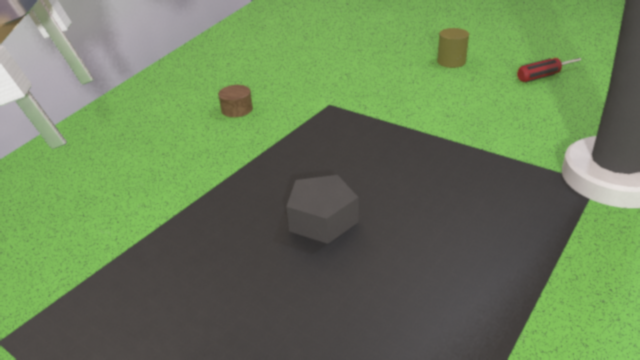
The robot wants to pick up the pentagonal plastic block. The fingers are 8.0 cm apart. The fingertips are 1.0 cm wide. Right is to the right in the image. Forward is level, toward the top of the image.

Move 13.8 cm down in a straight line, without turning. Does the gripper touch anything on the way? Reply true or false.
false
